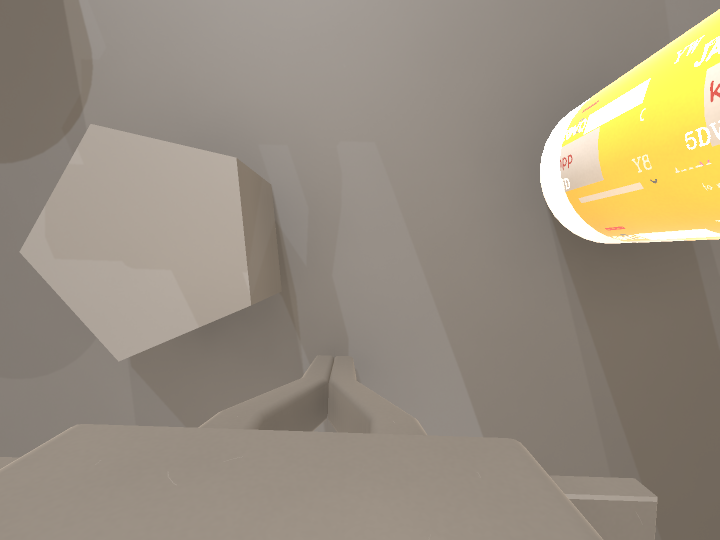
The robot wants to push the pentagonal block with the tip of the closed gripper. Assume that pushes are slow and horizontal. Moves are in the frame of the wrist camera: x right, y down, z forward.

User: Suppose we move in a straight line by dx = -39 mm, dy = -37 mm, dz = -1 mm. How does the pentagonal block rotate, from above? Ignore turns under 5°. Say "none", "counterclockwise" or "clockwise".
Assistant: none

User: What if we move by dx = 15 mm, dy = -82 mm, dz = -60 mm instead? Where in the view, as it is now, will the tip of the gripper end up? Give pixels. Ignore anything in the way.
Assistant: [378, 112]

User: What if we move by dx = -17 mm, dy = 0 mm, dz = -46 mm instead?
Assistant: [262, 422]

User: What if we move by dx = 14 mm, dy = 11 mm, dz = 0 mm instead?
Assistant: [367, 401]
